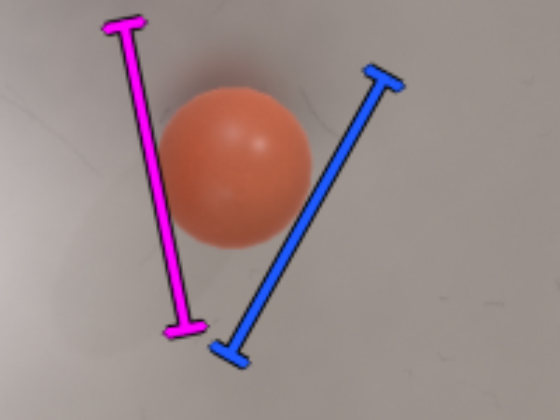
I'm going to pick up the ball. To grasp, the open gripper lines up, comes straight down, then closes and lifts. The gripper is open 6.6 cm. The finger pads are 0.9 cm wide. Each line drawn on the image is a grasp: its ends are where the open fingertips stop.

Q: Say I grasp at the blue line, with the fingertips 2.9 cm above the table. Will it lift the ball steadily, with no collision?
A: No.
